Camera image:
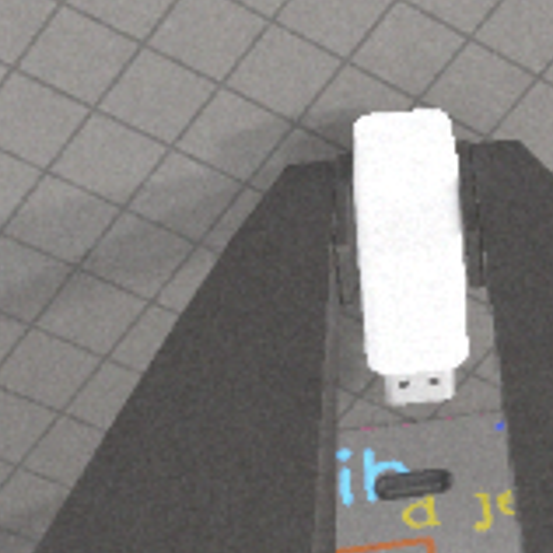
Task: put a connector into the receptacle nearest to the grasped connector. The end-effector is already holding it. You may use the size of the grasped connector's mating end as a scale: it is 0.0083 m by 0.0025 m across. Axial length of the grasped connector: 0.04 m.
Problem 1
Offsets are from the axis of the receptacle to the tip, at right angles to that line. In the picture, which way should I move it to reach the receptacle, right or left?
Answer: left

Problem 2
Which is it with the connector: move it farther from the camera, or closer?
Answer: Move it closer to the camera, 3.7 mm.
